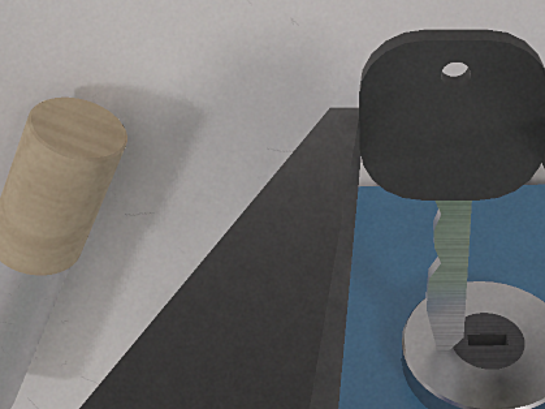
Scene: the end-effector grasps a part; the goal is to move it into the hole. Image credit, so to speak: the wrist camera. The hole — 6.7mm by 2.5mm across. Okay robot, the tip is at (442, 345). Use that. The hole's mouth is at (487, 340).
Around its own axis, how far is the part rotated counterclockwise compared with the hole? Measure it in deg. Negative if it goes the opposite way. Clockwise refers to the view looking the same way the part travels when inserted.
-1
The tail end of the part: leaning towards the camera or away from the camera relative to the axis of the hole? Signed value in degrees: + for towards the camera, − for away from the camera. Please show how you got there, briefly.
If it were straight, the part would be seen about 43° from end-on
It's seen about 43° from end-on
Its tail end leans 43 - 43 = 0°
Answer: 0
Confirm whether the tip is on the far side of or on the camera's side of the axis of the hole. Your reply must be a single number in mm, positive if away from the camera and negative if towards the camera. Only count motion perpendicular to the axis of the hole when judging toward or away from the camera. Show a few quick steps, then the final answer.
Tip at (442, 345), hole at (487, 340)
Gap along the axis ≈ 0.1 mm
Pushed straight in, it lands at (442, 345)
Its miss has a component of 10.0 px towards the camera
Scale that way ≈ 4.53 px/mm
Offset = 10.0 / 4.53 = 2.2 mm
Answer: -2.2
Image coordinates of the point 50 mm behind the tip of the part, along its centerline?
(454, 86)
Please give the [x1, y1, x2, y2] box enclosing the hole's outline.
[467, 334, 508, 346]
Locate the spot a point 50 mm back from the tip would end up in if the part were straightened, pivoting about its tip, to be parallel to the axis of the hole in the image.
(454, 86)
